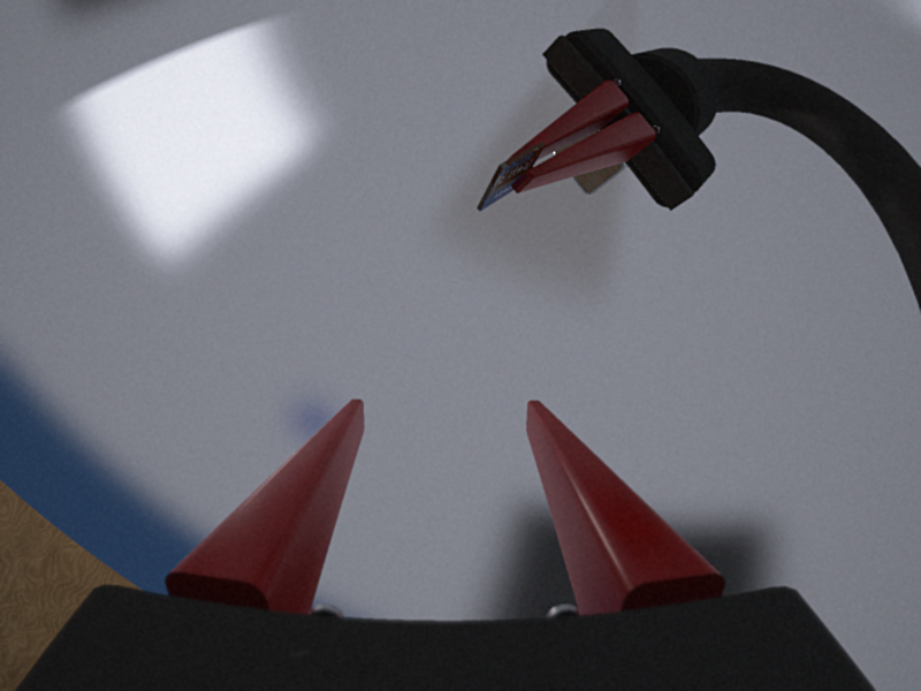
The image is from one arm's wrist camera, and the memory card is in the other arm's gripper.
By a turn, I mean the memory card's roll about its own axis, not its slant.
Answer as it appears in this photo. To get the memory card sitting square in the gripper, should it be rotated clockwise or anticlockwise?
Clockwise

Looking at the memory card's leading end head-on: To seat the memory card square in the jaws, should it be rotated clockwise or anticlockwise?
Clockwise

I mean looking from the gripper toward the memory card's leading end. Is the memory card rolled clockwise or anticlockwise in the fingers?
Clockwise

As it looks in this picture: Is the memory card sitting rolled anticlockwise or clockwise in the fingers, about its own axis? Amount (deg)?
Anticlockwise, 13°

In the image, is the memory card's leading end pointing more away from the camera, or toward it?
Toward
